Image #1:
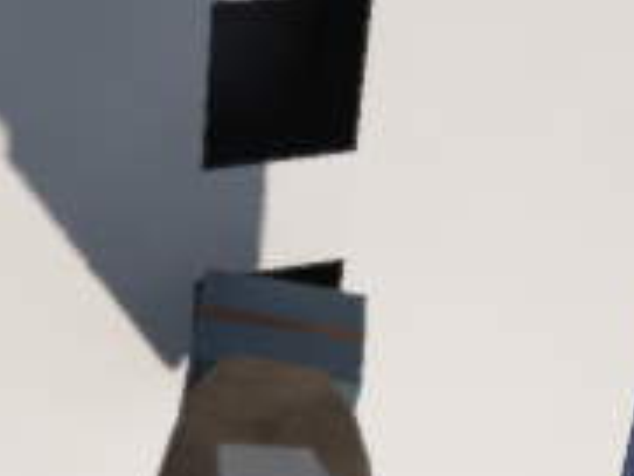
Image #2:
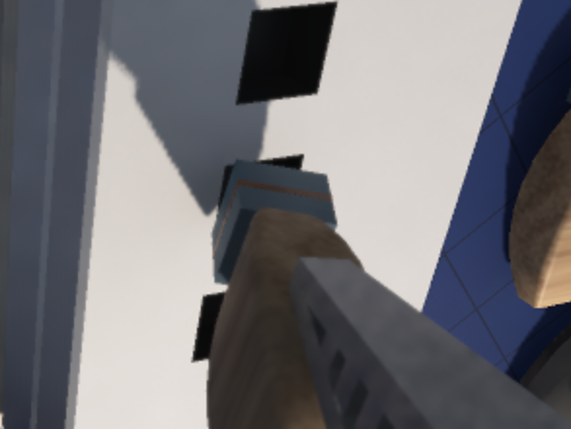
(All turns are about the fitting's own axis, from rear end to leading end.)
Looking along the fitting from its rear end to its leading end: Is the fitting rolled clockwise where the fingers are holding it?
Yes
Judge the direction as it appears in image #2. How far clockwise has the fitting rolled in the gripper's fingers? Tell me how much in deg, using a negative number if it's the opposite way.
+3
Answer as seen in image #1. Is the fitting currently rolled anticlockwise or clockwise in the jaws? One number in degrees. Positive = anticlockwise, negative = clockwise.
-3
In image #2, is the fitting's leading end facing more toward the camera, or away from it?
Away
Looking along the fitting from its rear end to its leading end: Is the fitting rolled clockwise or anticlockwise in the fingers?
Clockwise
